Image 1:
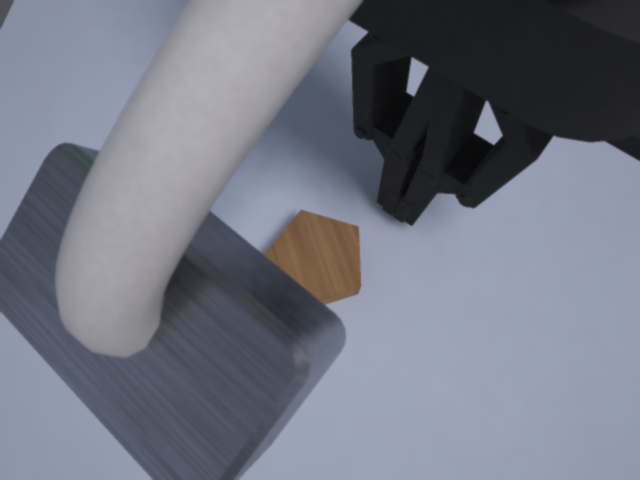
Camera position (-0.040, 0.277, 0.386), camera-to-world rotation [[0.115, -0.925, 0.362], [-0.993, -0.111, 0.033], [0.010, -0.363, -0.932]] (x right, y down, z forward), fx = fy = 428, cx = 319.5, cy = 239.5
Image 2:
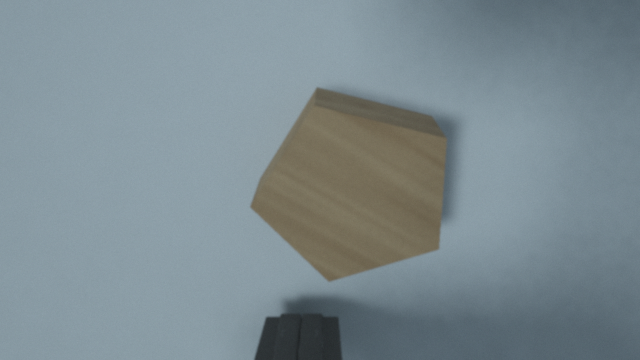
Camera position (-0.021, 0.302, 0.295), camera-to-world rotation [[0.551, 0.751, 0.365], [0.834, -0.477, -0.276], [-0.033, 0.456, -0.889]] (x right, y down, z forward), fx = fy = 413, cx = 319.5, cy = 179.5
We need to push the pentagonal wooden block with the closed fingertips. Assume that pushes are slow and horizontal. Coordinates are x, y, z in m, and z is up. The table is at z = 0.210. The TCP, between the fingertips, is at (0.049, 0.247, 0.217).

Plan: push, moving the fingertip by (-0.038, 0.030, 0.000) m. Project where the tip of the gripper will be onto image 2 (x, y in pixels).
(320, 184)

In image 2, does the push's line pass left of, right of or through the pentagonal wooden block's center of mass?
Left of it

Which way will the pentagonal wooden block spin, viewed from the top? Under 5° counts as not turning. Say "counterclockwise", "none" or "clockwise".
clockwise

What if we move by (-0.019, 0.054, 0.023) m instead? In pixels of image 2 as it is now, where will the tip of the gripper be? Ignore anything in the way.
(500, 267)
